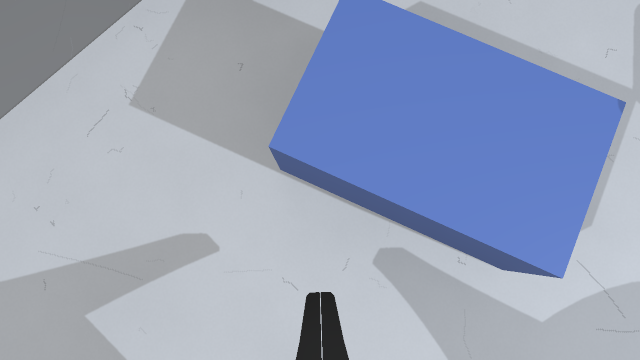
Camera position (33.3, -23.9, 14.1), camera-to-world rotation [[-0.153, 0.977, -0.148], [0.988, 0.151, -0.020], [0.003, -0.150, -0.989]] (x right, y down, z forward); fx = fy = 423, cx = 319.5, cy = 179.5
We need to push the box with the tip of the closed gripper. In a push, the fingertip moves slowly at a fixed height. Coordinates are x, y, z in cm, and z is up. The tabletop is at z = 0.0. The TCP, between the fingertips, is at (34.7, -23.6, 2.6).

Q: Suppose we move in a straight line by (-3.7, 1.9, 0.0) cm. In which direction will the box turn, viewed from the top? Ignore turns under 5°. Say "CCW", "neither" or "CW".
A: neither
